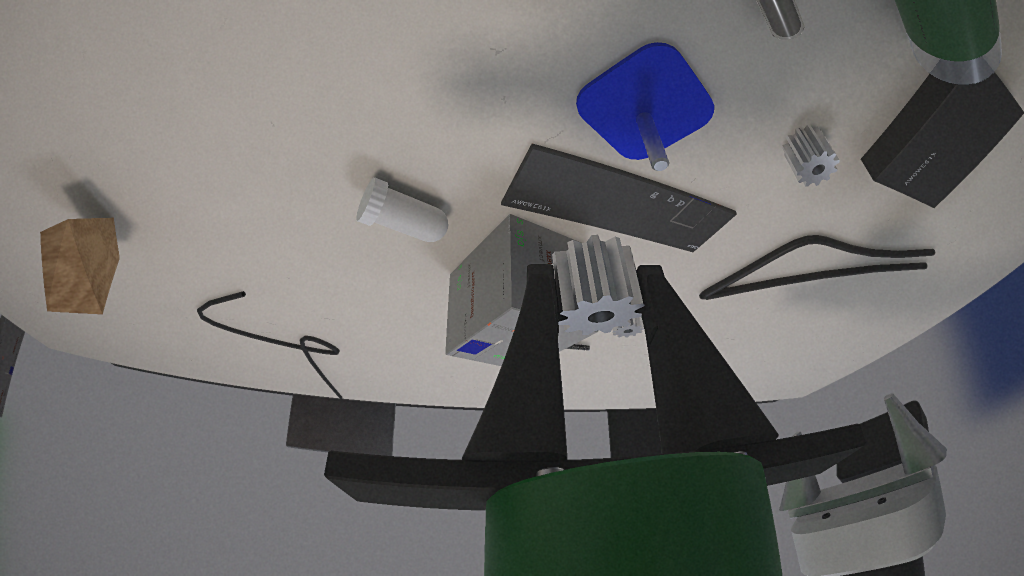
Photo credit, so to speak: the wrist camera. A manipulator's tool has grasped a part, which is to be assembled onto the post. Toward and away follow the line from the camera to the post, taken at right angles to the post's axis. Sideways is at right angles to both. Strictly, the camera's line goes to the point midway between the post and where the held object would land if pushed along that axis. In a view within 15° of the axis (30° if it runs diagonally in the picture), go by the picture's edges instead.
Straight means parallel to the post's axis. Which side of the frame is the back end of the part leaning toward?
Right

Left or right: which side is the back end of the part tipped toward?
Right

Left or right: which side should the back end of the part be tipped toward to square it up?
Left

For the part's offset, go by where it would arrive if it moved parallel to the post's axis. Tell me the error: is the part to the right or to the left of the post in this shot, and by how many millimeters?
To the left, 29.2 millimeters

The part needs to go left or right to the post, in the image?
Right

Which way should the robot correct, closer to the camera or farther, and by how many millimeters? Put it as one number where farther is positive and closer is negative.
+14.7 mm

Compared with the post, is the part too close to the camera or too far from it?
Too close
